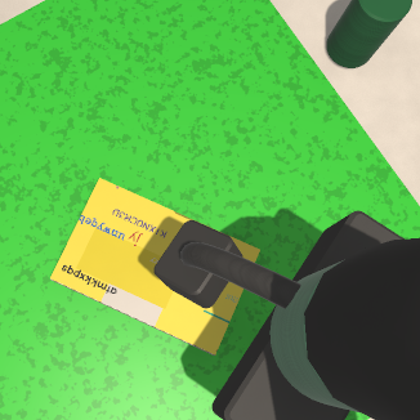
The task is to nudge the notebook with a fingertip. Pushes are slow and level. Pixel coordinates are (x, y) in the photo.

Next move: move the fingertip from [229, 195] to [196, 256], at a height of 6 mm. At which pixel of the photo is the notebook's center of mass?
[155, 265]

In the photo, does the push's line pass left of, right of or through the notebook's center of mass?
Right of it

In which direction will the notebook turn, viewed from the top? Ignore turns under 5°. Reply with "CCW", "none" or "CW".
CW
